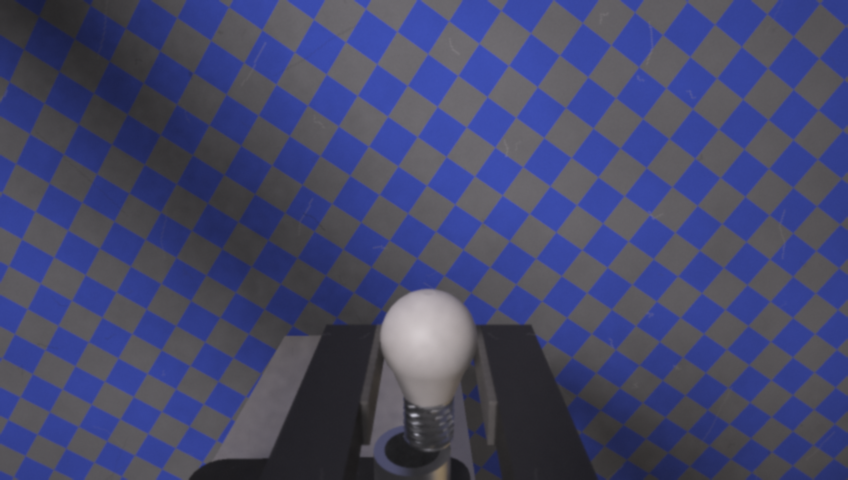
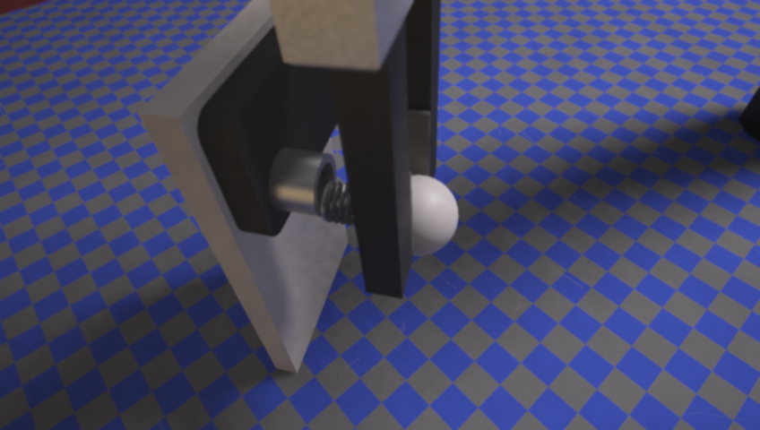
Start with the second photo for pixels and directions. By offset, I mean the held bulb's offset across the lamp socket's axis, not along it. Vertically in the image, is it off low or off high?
Low
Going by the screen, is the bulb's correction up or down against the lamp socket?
The correction is up on the screen.
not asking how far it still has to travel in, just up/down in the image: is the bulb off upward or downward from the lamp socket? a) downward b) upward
a
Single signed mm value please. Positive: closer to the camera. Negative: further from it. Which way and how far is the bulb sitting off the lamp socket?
1.4
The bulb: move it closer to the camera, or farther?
Farther
